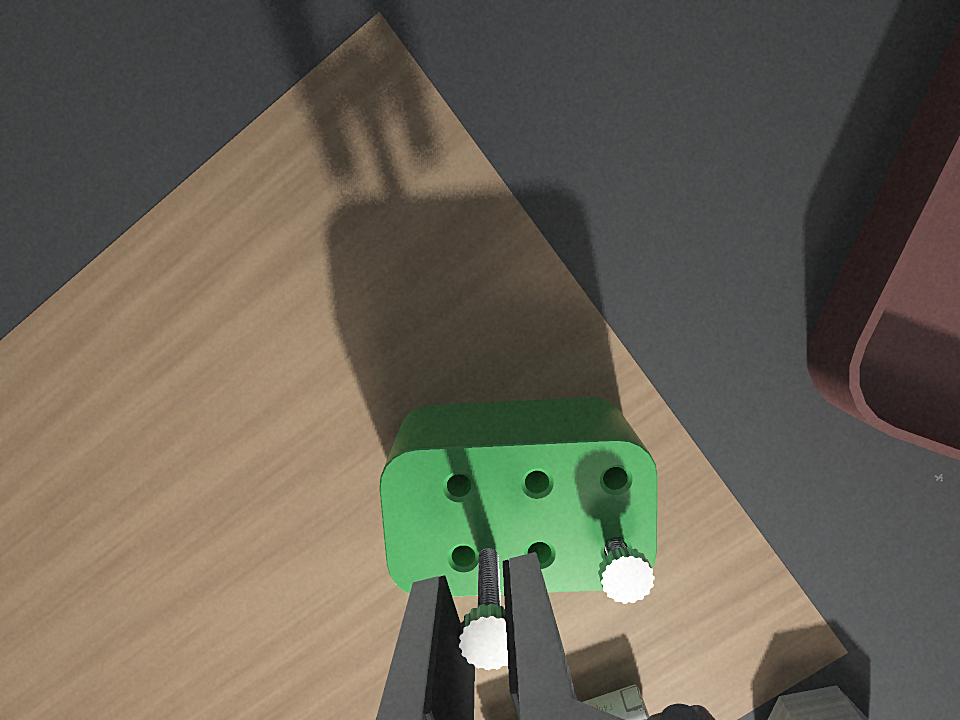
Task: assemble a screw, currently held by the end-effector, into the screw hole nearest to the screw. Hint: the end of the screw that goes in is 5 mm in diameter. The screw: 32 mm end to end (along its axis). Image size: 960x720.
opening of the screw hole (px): [463, 558]
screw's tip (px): [488, 556]
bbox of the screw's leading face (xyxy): [478, 547, 498, 565]
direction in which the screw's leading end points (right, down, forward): [0.01, -0.22, 0.98]
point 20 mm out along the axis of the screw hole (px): [460, 607]
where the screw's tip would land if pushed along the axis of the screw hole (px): [488, 554]

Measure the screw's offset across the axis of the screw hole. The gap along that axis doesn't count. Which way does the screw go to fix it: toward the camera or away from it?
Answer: Away from the camera, 1.2 mm.

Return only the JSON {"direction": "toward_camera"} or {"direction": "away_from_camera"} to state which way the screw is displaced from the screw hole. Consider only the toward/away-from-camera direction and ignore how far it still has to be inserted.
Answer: {"direction": "toward_camera"}

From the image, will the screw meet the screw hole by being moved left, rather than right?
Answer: Yes
